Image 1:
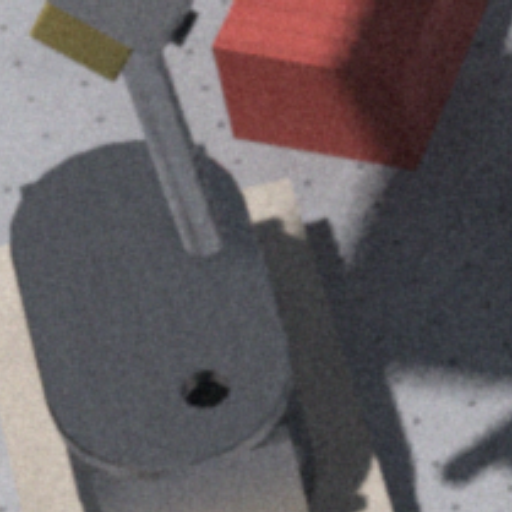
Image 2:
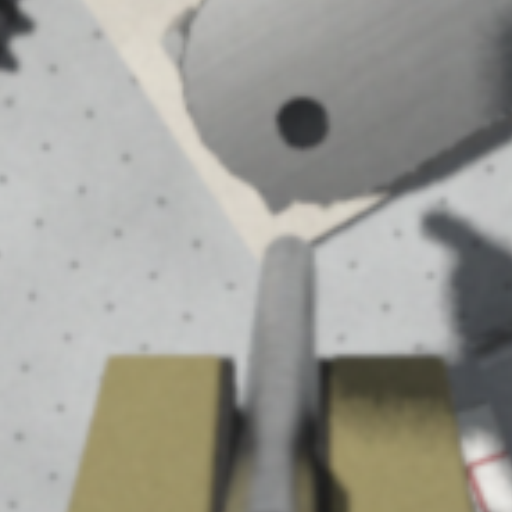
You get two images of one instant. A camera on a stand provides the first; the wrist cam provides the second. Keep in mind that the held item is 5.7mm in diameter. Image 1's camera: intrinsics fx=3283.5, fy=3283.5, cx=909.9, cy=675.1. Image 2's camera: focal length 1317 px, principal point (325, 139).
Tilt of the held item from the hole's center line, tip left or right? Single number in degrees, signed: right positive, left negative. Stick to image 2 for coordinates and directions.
0

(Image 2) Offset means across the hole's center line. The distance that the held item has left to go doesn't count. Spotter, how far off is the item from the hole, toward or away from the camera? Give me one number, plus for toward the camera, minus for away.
-7 mm

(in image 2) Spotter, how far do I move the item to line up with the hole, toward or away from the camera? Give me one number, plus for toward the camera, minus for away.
+7 mm

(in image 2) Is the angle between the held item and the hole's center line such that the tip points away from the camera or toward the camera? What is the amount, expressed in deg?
Away, 5°

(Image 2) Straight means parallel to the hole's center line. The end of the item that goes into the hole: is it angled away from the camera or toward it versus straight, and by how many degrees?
Away from the camera, 5°
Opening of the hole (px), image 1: (205, 389)
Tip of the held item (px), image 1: (205, 240)
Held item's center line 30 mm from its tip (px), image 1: (147, 78)
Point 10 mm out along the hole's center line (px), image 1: (193, 344)
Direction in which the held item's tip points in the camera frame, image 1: [0.07, 0.58, 0.81]
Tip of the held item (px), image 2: (289, 260)
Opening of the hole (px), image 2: (302, 123)
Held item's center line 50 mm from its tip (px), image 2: (275, 452)
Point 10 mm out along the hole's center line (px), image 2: (301, 142)
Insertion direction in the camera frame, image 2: [0.00, -0.25, 0.97]
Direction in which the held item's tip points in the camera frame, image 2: [-0.01, -0.18, 0.98]
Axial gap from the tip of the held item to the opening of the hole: 35 mm
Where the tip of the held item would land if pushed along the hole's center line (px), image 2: (296, 171)
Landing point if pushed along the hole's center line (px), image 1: (246, 401)

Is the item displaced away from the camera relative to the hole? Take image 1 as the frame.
No

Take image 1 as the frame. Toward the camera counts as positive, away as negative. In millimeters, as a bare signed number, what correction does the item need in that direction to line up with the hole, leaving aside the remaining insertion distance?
-4

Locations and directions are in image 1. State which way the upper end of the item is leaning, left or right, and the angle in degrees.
Left, 4 degrees

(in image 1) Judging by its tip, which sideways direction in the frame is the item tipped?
Right
